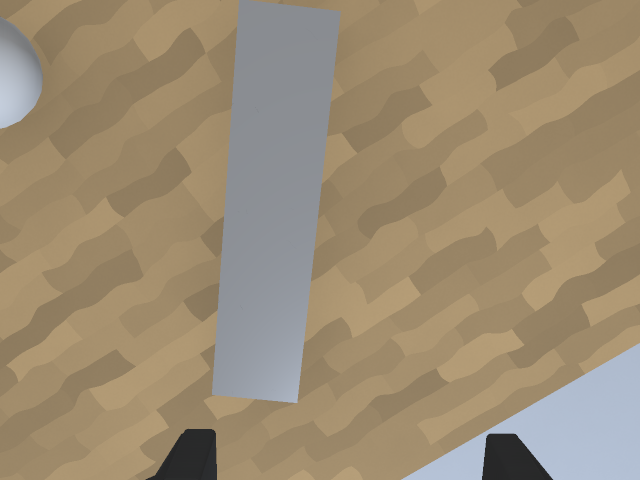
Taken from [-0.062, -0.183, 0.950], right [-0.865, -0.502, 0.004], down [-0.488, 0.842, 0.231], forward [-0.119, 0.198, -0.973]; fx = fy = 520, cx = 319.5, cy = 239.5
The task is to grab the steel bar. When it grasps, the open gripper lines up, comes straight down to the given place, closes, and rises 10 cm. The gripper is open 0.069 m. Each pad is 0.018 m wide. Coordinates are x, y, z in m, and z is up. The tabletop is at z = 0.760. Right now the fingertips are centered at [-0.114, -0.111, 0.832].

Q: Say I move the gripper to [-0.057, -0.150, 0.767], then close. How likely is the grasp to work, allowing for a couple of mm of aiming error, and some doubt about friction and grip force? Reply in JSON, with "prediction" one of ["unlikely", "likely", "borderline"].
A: {"prediction": "likely"}

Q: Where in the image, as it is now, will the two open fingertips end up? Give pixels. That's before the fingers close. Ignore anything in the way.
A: [159, 191] and [355, 195]

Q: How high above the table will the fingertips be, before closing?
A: 0.007 m
